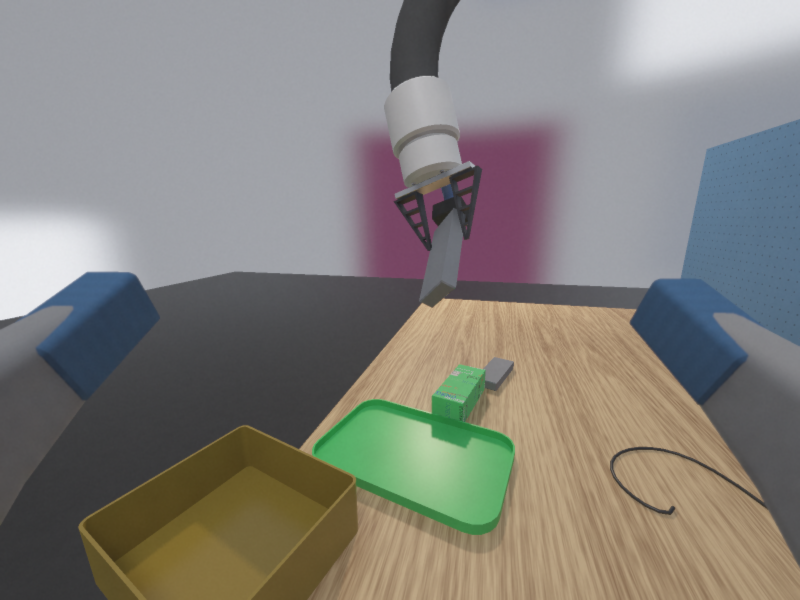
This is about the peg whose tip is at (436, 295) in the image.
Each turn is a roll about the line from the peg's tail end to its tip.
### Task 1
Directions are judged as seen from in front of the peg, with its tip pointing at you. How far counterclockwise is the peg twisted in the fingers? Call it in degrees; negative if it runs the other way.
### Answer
+31
